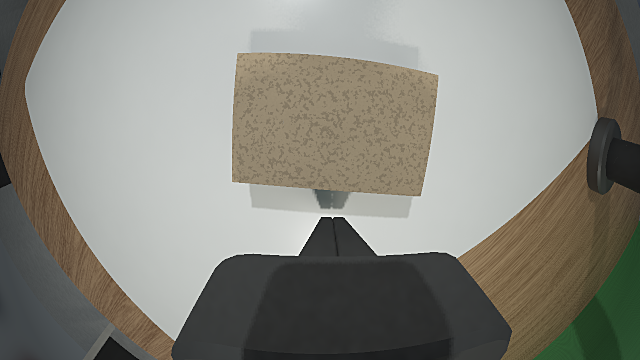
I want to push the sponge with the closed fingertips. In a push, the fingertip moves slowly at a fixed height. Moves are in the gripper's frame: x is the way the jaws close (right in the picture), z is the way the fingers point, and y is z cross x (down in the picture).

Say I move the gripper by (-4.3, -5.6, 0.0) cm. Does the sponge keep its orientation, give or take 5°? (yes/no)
no

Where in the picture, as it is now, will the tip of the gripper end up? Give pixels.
(254, 123)
